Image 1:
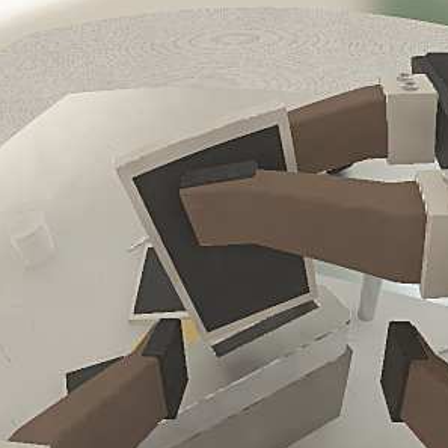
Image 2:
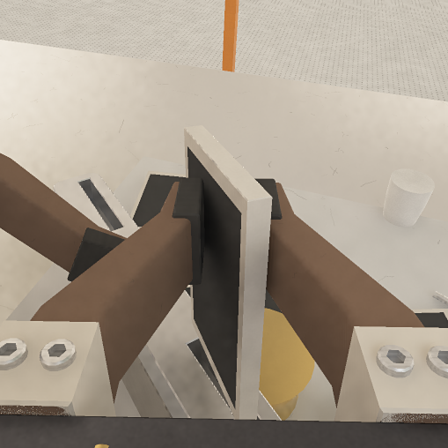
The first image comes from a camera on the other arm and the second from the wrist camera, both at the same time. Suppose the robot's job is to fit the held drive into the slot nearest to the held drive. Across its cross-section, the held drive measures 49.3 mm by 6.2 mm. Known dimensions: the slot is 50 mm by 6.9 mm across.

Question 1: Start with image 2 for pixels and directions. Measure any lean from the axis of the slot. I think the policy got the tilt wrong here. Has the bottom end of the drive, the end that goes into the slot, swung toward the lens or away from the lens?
toward
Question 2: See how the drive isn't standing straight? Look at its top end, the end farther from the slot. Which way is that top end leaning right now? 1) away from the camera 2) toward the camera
1
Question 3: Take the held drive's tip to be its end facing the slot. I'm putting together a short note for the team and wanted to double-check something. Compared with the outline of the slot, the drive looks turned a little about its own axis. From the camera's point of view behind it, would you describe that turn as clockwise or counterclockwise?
Clockwise
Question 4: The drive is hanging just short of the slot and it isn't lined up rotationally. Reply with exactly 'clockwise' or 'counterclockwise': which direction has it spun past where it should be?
clockwise
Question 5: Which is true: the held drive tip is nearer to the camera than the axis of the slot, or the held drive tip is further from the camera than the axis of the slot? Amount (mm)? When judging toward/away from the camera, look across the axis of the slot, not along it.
further, 2.2 mm
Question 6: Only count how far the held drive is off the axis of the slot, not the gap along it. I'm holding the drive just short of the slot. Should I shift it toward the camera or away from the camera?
I should shift it toward the camera.
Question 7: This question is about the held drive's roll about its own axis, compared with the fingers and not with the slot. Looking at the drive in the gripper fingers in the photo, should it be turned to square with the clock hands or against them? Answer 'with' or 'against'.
with
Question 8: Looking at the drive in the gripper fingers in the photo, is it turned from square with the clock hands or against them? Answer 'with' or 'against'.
against
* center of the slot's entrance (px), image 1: (266, 325)
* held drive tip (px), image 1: (258, 314)
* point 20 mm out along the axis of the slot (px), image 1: (264, 292)
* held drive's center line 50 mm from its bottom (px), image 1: (227, 219)
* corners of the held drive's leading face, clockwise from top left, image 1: (200, 331), (312, 287), (318, 297), (203, 343)
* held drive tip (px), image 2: (220, 366)
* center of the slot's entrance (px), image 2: (227, 388)
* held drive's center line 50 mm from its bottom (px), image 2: (220, 256)
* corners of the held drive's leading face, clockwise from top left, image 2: (191, 322), (206, 318), (256, 421), (238, 428)
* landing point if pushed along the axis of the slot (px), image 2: (219, 382)
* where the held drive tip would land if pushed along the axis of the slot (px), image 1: (260, 331)
